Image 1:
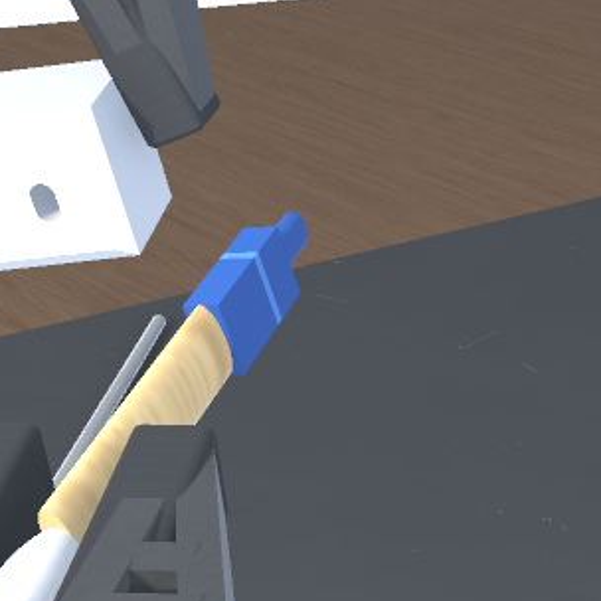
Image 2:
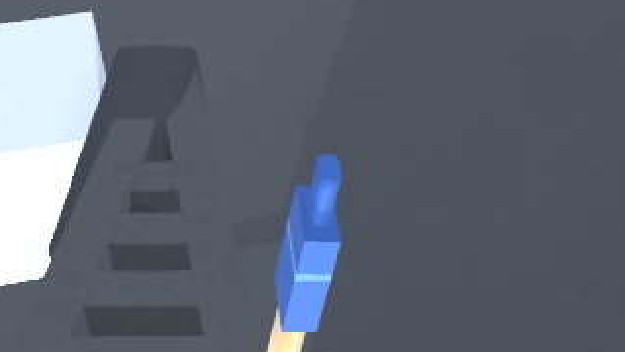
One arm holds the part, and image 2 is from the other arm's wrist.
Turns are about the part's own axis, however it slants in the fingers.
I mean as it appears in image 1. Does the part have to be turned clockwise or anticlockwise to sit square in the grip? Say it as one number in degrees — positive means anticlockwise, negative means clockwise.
-11

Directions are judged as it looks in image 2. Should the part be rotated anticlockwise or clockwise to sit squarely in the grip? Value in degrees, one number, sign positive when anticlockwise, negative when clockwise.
11

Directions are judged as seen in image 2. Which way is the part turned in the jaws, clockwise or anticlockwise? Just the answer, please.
clockwise

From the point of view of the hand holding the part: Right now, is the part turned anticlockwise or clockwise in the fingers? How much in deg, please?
anticlockwise, 11°
